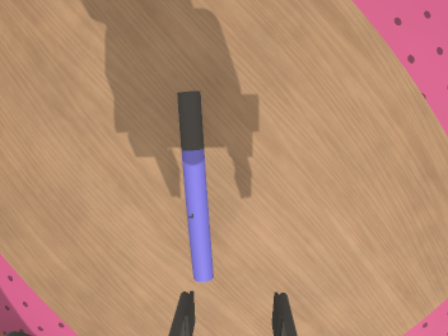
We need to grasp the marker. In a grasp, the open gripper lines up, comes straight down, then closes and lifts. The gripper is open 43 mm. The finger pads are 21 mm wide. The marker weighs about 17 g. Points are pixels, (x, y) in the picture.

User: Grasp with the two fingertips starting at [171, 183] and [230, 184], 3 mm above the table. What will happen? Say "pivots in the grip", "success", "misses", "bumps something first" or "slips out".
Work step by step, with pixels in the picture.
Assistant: Way in: clear.
The fingers overlap it by 13 mm from their tips.
Width at the pads: 16 mm
Once gripped, the pads press on it head-on.
Weight: about 17 g
Center of mass: [195, 190], 4 mm horizontally from the middle of where it's gripped
The pads can hold that.
Answer: success
